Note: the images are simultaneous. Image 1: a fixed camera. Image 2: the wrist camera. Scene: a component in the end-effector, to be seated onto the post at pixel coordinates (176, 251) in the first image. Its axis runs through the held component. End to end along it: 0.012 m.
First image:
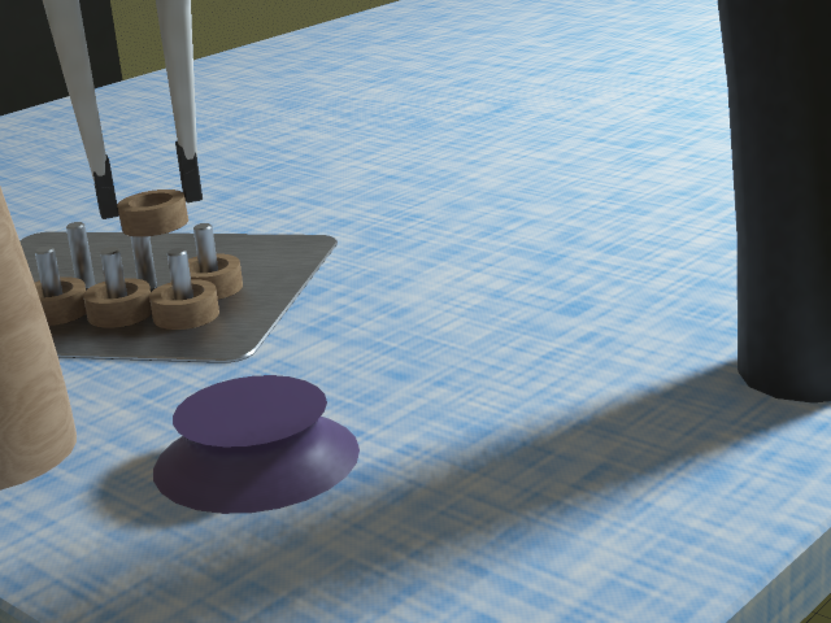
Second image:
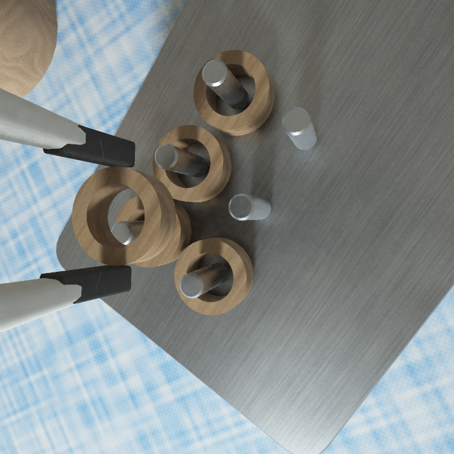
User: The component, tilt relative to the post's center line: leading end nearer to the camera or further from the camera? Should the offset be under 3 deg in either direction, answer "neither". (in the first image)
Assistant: neither
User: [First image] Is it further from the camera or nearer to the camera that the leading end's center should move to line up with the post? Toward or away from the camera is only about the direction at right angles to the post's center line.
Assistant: Nearer
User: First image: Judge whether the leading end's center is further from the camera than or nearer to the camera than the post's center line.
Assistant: Further
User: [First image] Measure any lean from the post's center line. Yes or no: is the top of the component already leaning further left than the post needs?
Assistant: yes
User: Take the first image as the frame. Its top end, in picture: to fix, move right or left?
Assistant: right
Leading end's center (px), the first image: (155, 225)
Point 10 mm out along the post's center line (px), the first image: (173, 229)
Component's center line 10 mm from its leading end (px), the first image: (151, 204)
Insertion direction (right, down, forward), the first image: [0.07, 0.92, 0.39]
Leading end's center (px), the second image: (134, 217)
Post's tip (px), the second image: (120, 233)
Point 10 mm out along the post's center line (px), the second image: (104, 234)
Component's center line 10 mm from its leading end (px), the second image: (118, 216)
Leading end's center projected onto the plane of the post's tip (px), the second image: (148, 217)
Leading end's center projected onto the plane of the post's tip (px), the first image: (158, 245)
